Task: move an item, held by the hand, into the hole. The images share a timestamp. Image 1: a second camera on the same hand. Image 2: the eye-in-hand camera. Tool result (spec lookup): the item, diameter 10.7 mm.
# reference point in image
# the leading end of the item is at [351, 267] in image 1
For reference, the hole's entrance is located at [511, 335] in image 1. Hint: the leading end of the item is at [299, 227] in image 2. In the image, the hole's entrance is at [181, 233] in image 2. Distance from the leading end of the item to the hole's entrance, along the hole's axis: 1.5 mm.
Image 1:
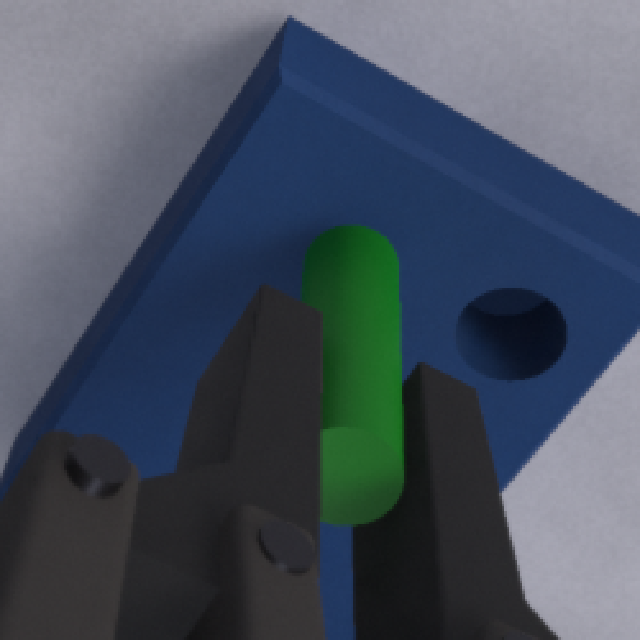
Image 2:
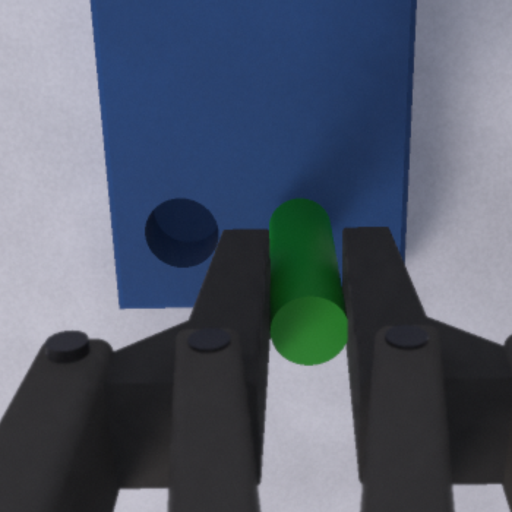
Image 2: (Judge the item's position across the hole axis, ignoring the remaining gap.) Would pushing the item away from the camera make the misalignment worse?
No
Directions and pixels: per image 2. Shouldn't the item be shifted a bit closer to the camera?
No
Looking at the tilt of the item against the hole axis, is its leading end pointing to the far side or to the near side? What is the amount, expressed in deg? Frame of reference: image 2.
3 deg to the near side
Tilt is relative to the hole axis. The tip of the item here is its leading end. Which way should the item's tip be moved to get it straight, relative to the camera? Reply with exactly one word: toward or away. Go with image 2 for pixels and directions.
away
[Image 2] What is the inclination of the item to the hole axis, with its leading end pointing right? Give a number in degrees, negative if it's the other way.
-1
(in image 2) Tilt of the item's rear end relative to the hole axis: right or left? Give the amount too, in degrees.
1 deg right
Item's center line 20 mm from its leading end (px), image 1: [347, 369]
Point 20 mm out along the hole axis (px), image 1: [521, 451]
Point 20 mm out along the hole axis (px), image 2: [170, 277]
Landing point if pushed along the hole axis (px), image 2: [299, 224]
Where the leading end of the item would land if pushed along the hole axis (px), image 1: [351, 259]
